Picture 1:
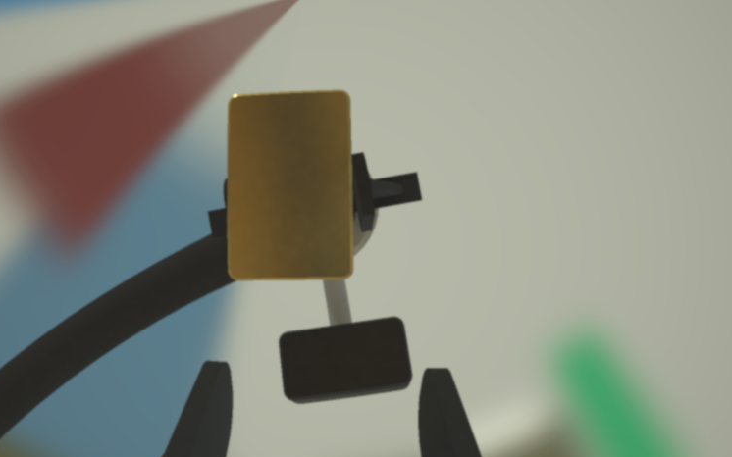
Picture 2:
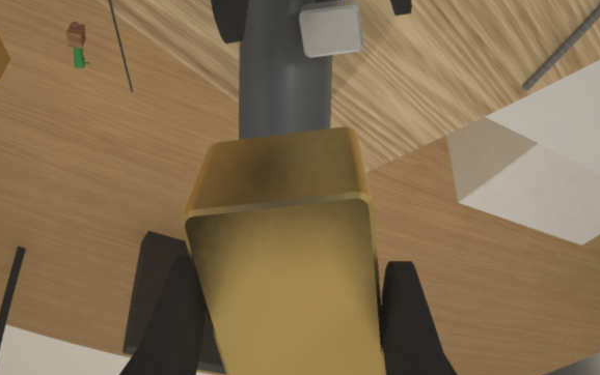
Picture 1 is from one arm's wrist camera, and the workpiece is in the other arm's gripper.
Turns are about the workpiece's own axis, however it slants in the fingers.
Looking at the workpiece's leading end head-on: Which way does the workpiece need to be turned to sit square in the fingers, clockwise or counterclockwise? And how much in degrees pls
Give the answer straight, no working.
9° counterclockwise

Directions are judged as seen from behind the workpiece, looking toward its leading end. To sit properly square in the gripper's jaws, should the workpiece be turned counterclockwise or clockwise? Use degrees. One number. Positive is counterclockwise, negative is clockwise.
-9

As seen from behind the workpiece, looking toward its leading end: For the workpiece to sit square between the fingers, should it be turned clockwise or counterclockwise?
Clockwise
